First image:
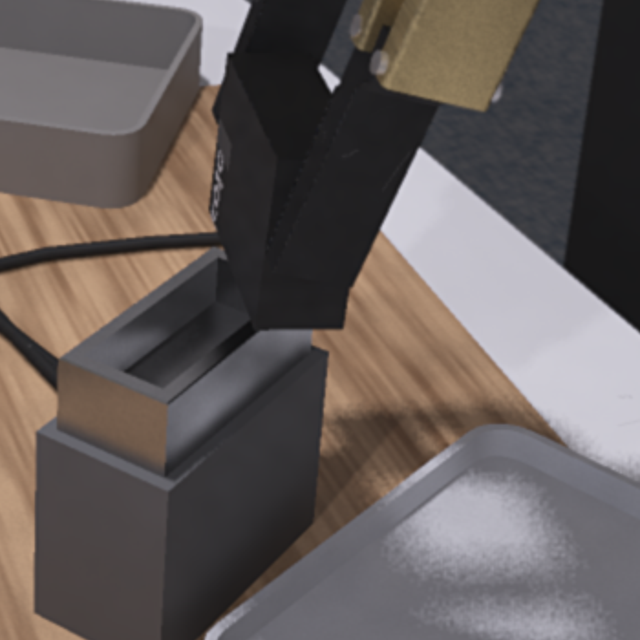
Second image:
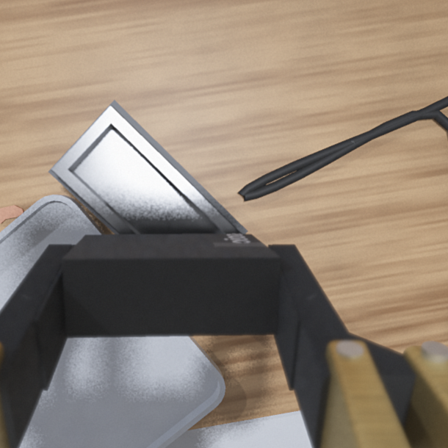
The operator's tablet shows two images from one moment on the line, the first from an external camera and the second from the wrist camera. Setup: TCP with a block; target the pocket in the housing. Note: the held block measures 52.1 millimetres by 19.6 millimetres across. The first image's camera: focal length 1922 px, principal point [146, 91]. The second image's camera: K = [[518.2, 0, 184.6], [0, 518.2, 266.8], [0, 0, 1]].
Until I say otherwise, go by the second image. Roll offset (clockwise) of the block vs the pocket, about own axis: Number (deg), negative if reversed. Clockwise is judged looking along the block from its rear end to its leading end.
-44
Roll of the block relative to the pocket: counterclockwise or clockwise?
counterclockwise
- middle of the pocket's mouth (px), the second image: [149, 203]
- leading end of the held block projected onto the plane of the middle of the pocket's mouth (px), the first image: [270, 300]
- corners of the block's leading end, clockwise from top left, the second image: [85, 234], [250, 233], [249, 293], [87, 295]
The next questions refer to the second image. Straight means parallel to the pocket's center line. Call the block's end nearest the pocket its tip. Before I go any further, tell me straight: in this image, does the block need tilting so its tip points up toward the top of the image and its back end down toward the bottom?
No
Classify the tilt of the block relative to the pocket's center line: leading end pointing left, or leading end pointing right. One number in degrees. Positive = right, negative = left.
0
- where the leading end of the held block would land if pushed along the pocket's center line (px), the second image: [168, 260]
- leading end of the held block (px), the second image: [169, 264]
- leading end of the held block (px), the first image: [272, 267]
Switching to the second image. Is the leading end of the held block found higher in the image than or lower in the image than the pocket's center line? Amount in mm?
19.1 mm lower
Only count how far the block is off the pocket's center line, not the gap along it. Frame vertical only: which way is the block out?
Toward the bottom
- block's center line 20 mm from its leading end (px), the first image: [283, 189]
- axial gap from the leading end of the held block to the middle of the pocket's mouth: 8.5 mm
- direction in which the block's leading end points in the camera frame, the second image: [-0.05, -0.20, 0.98]
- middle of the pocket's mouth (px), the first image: [192, 319]
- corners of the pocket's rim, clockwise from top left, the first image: [83, 355], [218, 257], [293, 285], [163, 388]
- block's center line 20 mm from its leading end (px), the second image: [170, 278]
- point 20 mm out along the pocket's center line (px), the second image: [148, 205]
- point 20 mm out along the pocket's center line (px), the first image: [196, 240]
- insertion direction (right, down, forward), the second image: [-0.06, -0.15, 0.99]
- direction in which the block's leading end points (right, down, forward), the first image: [-0.09, 0.90, 0.42]
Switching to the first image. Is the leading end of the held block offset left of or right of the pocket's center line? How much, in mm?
17.1 mm right
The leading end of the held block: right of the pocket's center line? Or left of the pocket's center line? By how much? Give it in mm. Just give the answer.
17.1 mm right
